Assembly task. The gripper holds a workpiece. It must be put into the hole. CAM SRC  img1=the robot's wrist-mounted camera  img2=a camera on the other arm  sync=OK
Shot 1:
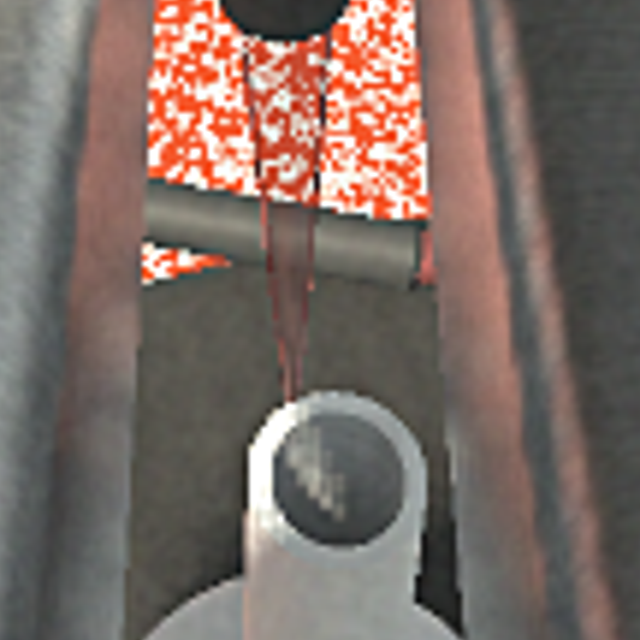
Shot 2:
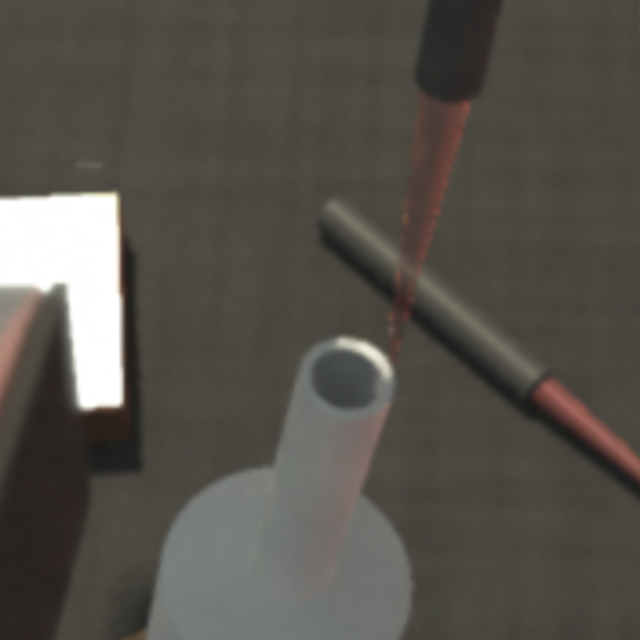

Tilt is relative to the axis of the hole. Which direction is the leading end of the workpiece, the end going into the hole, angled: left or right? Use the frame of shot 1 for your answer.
right
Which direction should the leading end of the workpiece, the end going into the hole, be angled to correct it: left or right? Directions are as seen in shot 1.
left
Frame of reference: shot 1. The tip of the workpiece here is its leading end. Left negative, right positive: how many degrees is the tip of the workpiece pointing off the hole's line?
2°
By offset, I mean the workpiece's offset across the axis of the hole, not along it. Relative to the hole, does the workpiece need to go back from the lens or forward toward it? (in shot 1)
Forward toward the lens, 4 mm.
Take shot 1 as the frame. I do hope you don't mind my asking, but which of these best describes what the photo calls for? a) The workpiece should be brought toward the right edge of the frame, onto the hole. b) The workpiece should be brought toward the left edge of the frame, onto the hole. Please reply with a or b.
a
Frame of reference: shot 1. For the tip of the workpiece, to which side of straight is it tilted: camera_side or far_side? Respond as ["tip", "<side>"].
["tip", "far_side"]
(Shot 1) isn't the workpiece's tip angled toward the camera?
no
